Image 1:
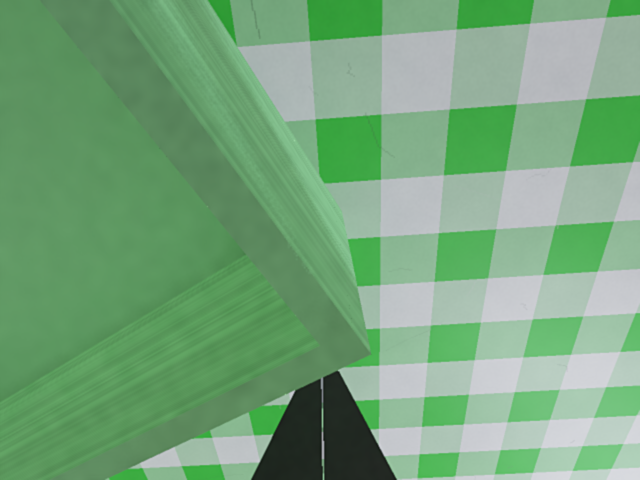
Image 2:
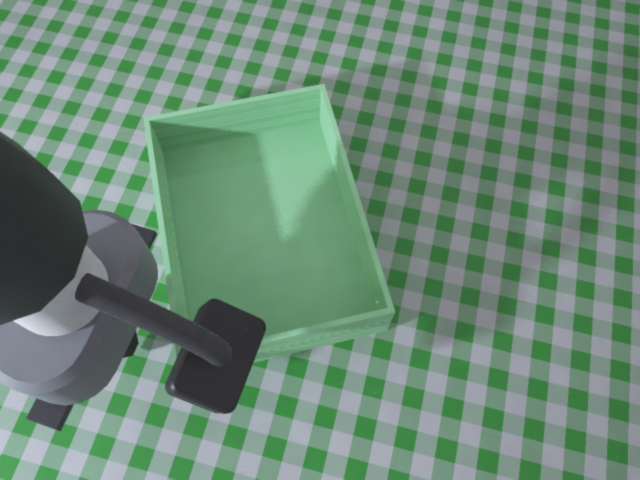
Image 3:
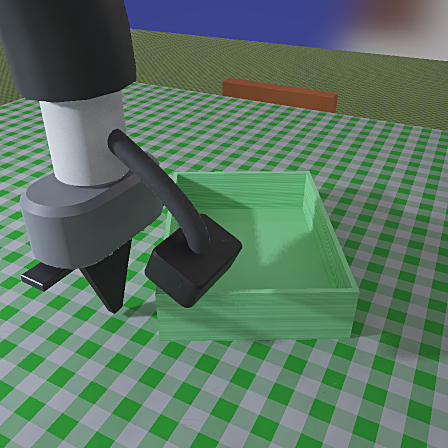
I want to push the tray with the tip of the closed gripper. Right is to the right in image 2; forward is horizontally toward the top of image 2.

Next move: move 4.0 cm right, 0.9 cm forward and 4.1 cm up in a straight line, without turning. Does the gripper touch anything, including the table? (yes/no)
yes
